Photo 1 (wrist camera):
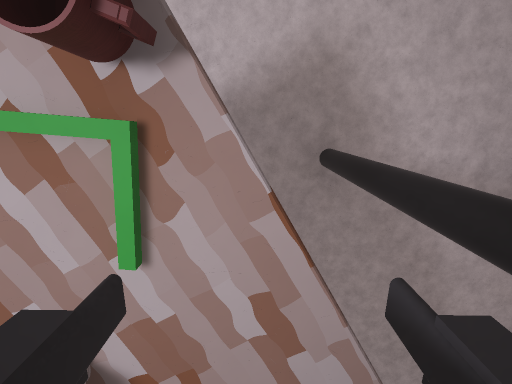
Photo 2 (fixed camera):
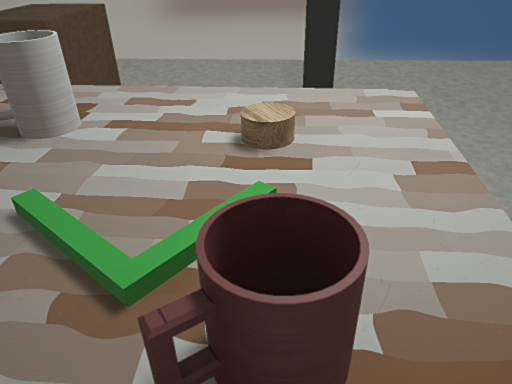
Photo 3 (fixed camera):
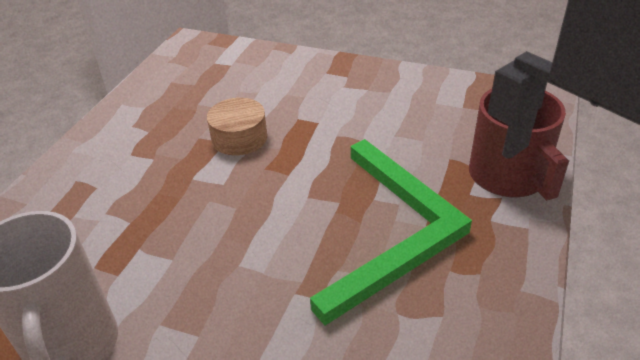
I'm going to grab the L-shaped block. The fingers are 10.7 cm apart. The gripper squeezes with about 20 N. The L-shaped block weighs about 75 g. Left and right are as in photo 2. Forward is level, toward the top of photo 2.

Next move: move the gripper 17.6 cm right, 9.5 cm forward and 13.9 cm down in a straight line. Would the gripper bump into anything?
No.
